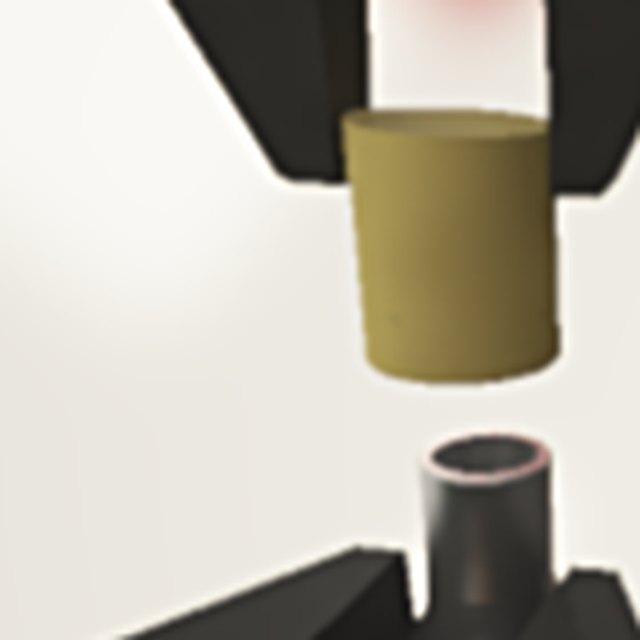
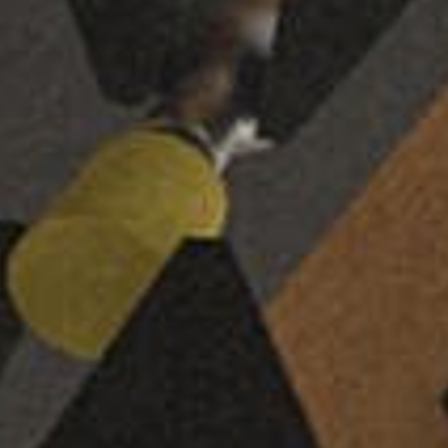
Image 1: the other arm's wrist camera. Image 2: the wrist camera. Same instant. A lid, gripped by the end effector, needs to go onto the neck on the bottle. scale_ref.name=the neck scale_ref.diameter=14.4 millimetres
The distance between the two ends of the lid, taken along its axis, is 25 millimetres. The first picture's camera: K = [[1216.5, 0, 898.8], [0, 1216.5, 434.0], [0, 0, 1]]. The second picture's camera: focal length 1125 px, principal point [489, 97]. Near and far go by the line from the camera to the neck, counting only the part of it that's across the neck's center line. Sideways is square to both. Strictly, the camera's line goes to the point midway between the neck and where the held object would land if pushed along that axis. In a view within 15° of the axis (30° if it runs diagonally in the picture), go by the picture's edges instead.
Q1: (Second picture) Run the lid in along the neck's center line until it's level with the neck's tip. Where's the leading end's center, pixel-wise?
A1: [180, 160]
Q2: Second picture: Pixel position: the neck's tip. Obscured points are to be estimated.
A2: [170, 160]
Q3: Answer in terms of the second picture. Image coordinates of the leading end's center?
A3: [155, 195]
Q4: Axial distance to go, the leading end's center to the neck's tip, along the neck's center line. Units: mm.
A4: 12 mm
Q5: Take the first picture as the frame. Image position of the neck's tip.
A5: [485, 453]
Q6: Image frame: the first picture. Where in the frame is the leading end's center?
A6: [465, 355]
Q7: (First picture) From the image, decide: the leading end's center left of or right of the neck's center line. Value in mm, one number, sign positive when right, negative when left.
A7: -2
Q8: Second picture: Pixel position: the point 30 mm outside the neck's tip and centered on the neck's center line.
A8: [97, 262]
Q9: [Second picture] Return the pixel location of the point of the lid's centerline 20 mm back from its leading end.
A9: [104, 268]
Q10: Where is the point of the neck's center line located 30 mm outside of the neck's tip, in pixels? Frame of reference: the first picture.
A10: [472, 184]
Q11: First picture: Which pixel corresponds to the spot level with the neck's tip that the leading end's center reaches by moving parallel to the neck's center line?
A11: [471, 454]
